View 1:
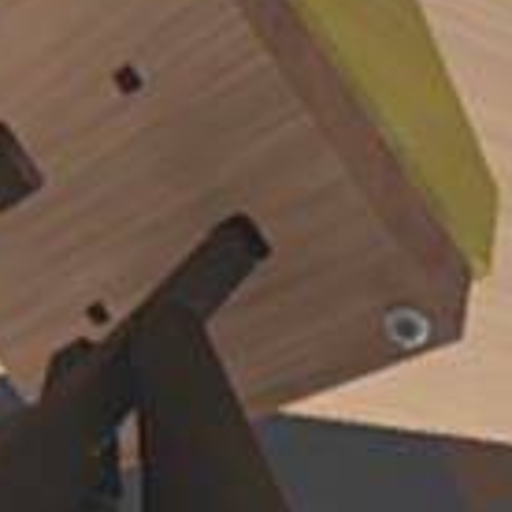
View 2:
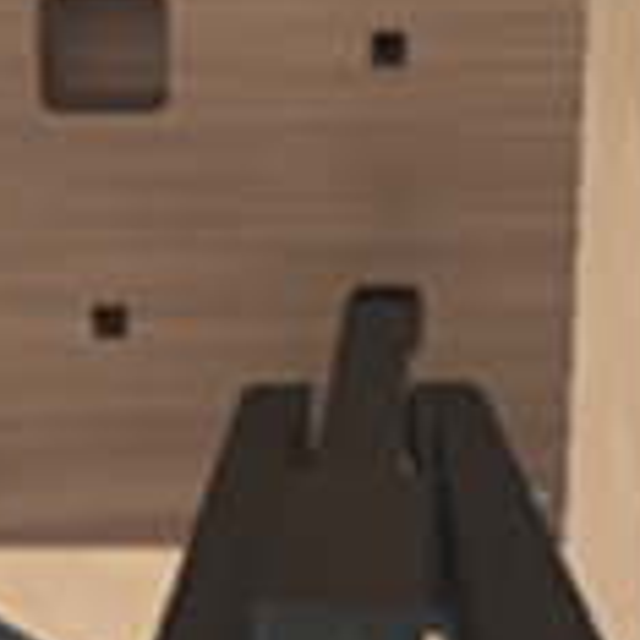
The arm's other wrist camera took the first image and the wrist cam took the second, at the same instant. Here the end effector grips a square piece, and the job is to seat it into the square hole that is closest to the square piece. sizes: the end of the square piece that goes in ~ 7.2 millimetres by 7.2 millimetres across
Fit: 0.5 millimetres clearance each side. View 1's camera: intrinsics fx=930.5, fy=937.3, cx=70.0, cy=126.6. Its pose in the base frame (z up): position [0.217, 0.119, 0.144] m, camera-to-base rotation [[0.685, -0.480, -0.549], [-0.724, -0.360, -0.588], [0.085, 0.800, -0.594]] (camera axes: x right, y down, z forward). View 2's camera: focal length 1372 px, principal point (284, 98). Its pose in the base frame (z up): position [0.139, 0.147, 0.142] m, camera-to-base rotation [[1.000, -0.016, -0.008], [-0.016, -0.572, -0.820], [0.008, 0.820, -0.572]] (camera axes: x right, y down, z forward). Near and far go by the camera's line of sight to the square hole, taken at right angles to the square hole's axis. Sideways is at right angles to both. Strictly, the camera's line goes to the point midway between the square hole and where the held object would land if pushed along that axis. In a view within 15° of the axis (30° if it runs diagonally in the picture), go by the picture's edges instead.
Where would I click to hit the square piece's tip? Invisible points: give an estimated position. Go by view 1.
(226, 256)
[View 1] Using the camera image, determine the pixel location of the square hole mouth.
(238, 242)
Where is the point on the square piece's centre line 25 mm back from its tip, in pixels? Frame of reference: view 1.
(148, 339)
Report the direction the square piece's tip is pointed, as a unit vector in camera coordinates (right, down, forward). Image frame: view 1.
[0.53, -0.32, 0.78]
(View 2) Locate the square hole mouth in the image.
(385, 321)
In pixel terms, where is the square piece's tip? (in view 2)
(375, 333)
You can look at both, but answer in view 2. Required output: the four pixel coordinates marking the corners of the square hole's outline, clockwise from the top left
(348, 285), (423, 285), (422, 356), (347, 356)
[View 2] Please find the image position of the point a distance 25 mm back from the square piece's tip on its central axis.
(366, 419)
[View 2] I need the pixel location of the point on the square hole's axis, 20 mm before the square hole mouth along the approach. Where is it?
(402, 395)
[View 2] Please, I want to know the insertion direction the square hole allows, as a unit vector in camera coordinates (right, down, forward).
[-0.01, -0.19, 0.98]
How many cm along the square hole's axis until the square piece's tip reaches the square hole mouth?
0.31 cm
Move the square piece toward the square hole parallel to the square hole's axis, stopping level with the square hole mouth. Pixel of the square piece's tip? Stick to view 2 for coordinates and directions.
(373, 322)
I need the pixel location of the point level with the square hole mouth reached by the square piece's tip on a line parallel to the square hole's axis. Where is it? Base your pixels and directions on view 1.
(232, 247)
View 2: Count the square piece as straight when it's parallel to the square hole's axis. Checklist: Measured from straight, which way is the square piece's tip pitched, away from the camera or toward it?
The tip is pitched 4° away from the camera.
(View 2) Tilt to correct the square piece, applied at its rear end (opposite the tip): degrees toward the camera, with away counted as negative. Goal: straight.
-4°
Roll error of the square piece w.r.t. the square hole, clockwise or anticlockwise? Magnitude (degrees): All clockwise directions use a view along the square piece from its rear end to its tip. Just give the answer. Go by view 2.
0°
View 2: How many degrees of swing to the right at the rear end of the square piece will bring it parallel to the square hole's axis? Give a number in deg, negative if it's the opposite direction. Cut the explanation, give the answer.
5
